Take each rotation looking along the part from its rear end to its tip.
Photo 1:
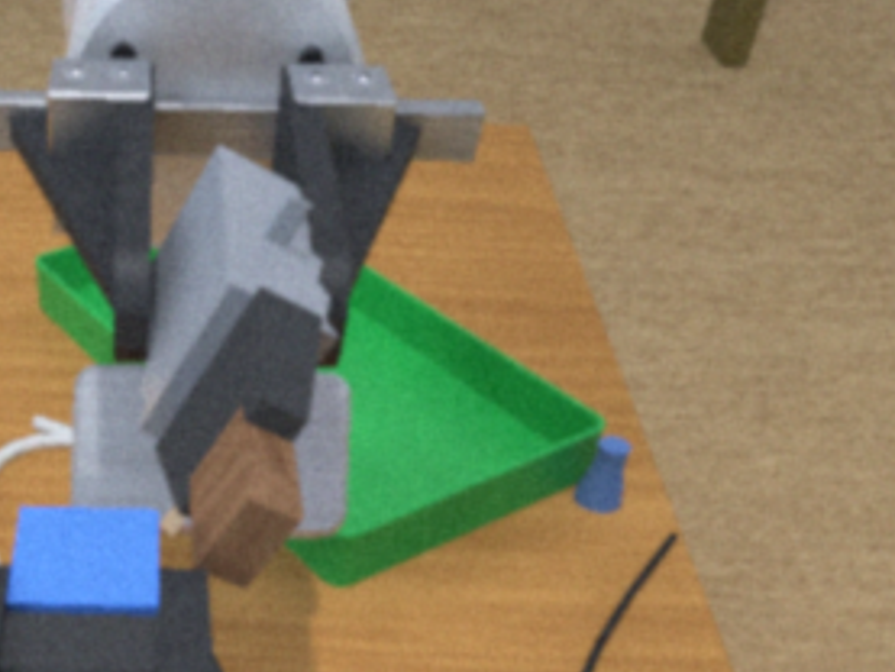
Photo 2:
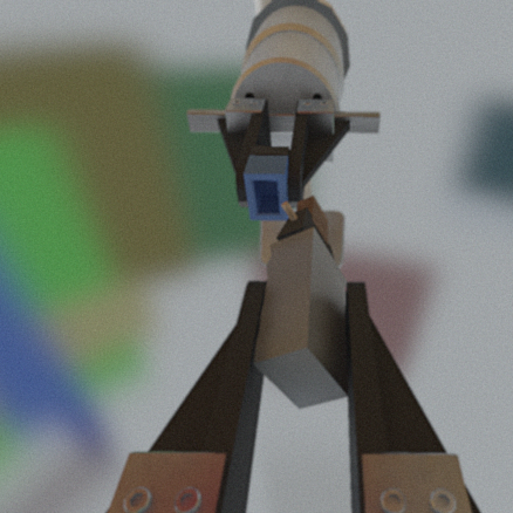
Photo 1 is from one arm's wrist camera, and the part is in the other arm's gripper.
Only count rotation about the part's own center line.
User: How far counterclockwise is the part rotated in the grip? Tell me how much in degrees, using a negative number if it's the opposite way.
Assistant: 26.4
